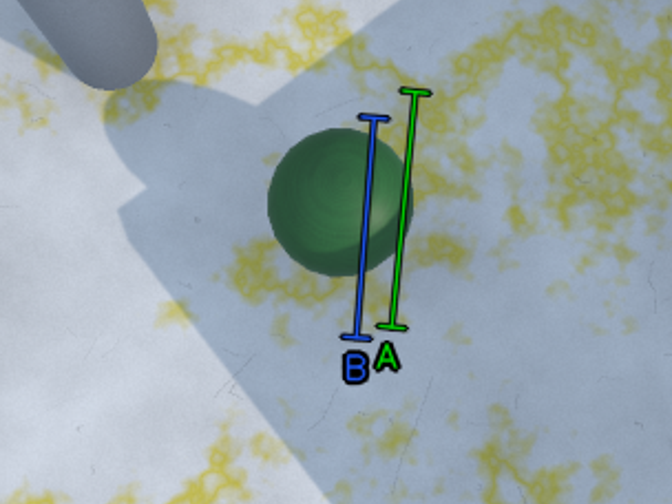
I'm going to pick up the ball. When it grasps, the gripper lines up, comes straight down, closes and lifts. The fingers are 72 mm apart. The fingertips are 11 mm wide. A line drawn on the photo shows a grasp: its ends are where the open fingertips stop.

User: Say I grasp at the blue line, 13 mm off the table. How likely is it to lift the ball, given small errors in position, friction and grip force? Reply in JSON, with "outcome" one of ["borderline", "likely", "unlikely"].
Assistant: {"outcome": "likely"}
